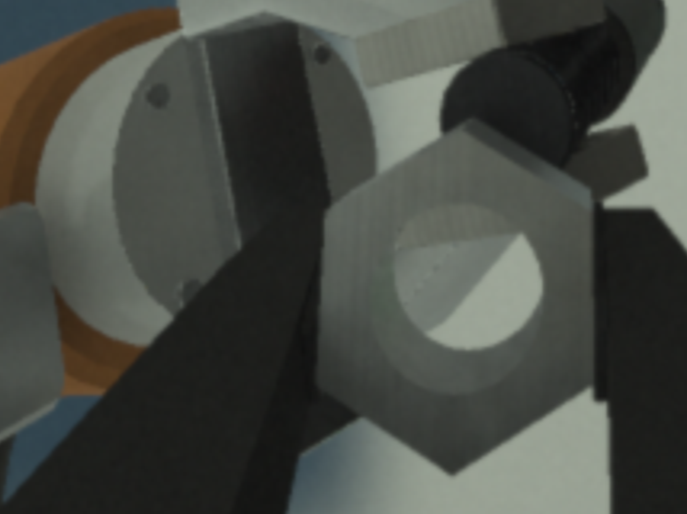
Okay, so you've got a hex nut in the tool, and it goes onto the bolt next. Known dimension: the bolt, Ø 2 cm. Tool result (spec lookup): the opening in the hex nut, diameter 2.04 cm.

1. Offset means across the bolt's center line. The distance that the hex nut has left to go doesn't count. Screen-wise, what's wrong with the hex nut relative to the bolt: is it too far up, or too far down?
It's too far down on the screen.

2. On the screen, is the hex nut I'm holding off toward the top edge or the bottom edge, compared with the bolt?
bottom

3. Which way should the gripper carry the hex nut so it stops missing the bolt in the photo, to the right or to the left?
It should carry it to the right.

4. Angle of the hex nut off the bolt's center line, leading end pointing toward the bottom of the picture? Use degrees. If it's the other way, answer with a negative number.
7

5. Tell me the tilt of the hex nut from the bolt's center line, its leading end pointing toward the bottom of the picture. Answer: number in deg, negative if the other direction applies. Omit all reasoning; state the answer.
7

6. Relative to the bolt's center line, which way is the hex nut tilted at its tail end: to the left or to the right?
Right

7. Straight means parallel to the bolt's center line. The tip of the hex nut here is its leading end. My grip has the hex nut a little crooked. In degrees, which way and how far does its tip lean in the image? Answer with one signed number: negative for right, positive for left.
9°
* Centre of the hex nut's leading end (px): (470, 264)
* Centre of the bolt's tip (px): (505, 123)
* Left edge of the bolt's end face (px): (442, 121)
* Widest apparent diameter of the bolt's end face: 137 px
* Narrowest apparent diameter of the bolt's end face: 126 px
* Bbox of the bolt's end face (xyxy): [442, 56, 570, 192]
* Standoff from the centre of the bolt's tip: 3.8 mm
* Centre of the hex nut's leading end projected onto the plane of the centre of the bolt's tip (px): (477, 254)
